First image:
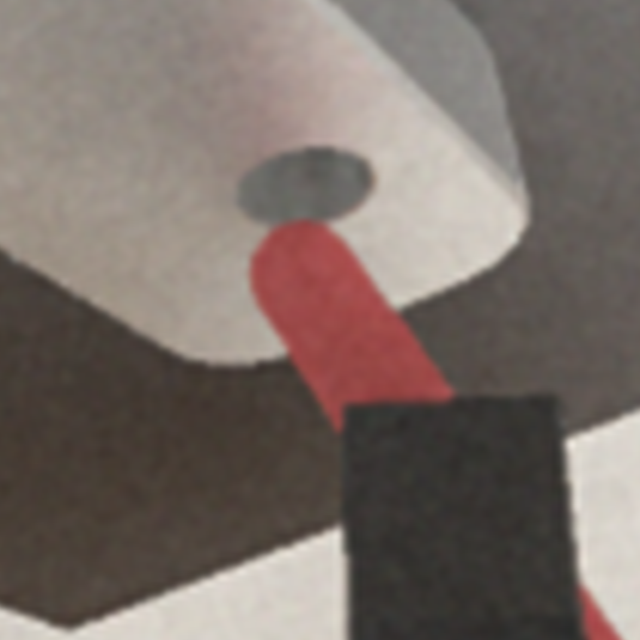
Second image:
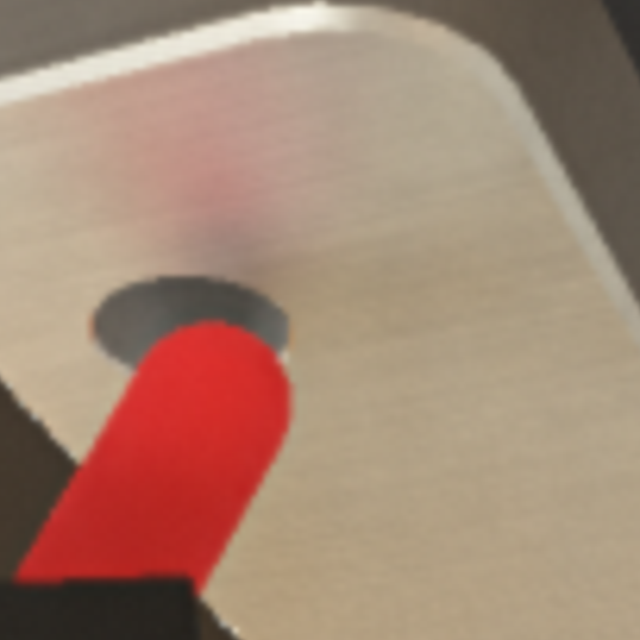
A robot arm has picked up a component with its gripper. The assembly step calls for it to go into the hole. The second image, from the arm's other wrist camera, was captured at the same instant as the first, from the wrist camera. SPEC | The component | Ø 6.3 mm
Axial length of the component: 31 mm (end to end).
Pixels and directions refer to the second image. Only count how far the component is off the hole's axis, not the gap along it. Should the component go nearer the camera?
No

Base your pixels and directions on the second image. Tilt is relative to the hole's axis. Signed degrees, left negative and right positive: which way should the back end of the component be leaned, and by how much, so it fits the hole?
+21°

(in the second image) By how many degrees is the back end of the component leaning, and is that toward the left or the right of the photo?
21°, toward the left.

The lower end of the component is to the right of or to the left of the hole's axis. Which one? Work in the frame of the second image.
right

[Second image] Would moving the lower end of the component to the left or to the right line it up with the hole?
left
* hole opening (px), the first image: (306, 189)
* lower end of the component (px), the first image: (276, 235)
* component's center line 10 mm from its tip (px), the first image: (366, 368)
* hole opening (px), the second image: (190, 334)
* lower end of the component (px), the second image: (244, 346)
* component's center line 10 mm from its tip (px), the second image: (132, 542)
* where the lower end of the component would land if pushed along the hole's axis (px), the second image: (246, 312)
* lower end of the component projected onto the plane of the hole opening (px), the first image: (272, 213)

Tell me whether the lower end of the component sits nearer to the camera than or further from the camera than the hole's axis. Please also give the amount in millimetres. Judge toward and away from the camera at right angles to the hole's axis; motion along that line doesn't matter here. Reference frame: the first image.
further, 2 mm
